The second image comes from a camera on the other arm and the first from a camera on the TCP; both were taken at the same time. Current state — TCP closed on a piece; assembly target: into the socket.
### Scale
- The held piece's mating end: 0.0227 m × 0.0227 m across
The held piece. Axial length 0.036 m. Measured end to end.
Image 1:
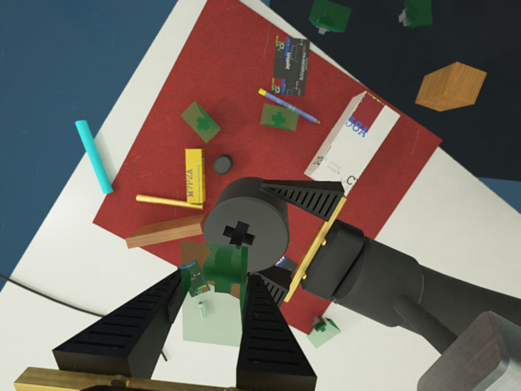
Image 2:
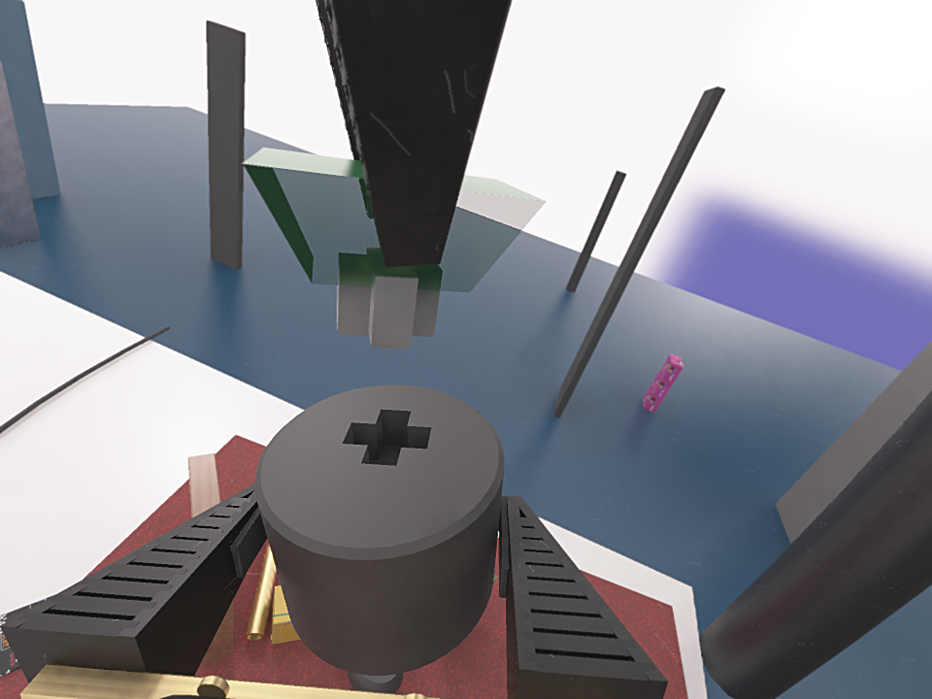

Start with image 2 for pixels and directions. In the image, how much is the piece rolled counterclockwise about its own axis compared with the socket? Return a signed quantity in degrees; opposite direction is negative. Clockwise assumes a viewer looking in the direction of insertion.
19
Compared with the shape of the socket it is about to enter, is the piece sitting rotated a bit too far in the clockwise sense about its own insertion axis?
No
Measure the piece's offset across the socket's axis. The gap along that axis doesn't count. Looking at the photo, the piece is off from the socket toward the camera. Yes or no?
No
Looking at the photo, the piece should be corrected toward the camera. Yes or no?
Yes
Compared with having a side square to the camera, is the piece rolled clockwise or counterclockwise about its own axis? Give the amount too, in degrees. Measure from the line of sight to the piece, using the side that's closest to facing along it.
counterclockwise, 8°
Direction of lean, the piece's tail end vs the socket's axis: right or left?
right
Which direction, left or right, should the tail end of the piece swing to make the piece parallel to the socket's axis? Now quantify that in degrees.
left, 8°
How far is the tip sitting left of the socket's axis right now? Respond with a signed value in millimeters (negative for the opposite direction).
-1.1
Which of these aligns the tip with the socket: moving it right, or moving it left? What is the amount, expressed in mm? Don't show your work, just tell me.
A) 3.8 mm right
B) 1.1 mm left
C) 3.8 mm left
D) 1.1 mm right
B
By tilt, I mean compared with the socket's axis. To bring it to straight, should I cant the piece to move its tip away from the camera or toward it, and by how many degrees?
Tip away from the camera, 2°
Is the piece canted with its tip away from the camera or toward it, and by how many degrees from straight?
Tip toward the camera, 2°
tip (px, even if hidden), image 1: [228, 260]
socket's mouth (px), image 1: [239, 235]
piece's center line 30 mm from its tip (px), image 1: [216, 289]
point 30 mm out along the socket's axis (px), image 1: [232, 260]
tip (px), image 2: [385, 328]
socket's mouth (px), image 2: [388, 435]
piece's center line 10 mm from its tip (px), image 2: [388, 289]
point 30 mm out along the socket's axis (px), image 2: [381, 339]
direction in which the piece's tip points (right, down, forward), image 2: [-0.15, 0.89, 0.44]
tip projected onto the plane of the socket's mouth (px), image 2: [391, 430]
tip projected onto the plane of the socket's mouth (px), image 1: [236, 233]
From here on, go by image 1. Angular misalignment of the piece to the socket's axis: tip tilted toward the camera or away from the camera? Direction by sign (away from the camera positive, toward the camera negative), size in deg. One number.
7
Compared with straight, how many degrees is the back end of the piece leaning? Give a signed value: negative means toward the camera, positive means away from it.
-7°
